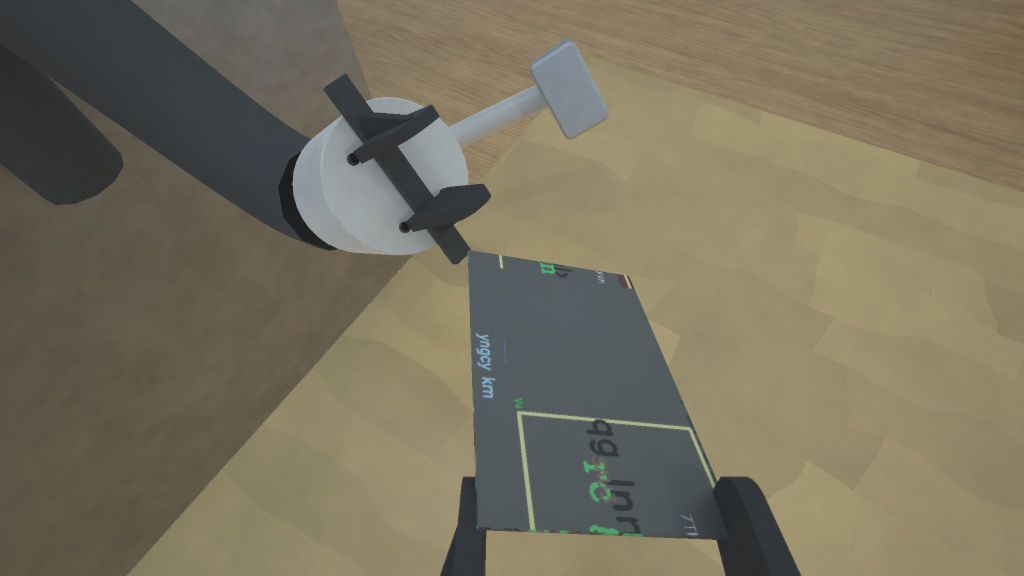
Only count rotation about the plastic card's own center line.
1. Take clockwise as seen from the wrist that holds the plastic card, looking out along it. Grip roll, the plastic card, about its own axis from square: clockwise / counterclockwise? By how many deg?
clockwise, 14.3°
